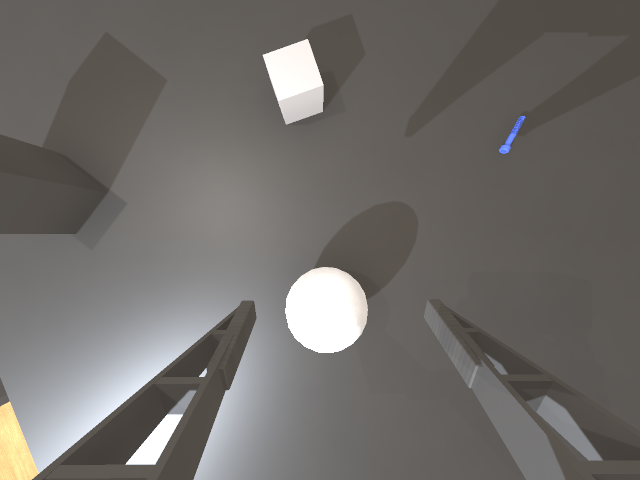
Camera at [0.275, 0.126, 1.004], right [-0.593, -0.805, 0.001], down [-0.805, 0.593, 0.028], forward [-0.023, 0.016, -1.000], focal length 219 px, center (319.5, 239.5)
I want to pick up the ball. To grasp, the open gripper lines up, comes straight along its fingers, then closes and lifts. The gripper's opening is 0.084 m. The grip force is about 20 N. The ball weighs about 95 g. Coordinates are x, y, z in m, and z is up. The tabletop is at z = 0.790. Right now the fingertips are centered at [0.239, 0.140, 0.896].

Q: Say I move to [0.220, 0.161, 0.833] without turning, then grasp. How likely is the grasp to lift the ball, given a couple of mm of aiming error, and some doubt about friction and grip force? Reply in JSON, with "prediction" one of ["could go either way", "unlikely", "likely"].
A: {"prediction": "could go either way"}
